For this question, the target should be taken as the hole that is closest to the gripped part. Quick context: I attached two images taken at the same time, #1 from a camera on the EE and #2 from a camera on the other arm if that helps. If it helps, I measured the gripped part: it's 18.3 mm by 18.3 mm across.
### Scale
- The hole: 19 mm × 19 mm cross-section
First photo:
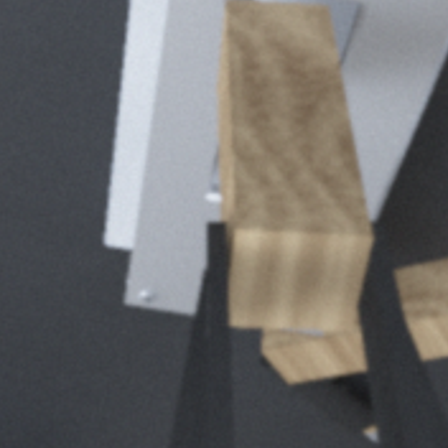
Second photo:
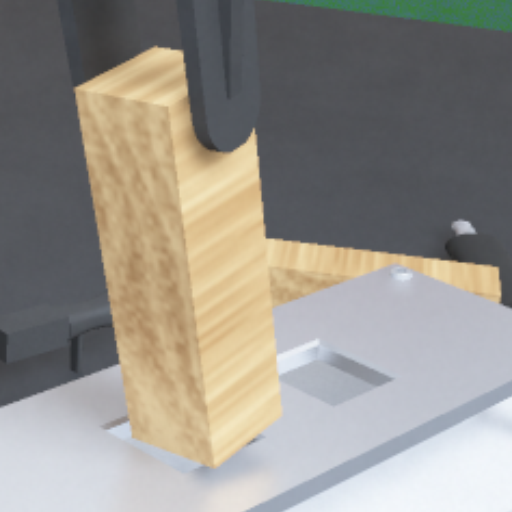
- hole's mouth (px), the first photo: x=298, y=37
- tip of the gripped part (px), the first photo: x=271, y=46
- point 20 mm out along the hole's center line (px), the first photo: x=292, y=115
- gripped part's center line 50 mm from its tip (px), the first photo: x=289, y=227
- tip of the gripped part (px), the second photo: x=207, y=426
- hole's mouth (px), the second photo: x=182, y=431
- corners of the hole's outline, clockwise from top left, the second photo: x=105, y=426, x=181, y=396, x=260, y=436, x=183, y=470
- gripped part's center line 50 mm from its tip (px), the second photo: x=171, y=150
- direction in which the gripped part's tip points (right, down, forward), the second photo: [0.13, 0.81, 0.57]
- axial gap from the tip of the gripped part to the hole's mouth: 2.8 mm
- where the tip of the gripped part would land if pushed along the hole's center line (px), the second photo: x=205, y=440
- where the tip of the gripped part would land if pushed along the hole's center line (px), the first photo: x=272, y=36
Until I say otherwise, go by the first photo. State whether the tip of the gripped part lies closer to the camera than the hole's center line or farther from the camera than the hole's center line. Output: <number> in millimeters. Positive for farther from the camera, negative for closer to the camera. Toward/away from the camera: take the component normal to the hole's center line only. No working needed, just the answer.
+0.2
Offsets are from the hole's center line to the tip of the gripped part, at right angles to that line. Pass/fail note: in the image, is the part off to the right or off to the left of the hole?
Off to the left
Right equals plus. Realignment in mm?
4.8 mm
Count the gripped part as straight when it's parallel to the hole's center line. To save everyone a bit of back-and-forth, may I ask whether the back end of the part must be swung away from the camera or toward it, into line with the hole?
Away
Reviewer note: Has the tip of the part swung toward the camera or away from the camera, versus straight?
The tip has swung 11° away from the camera.
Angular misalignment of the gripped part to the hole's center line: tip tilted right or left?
left
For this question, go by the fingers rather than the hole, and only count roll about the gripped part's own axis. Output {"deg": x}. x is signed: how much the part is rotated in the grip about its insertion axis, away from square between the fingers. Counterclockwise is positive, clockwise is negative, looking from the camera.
{"deg": -4}
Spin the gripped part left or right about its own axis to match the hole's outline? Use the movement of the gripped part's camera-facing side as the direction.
right
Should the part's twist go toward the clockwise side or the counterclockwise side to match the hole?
clockwise
